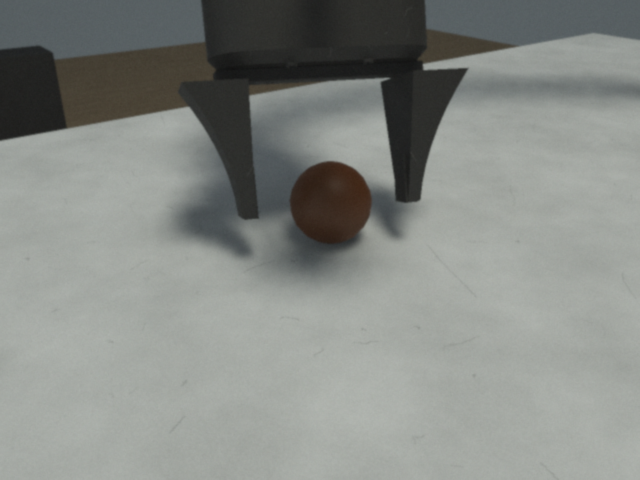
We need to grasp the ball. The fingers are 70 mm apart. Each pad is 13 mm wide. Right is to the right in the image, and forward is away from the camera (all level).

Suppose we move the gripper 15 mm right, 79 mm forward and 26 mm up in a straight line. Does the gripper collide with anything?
No.
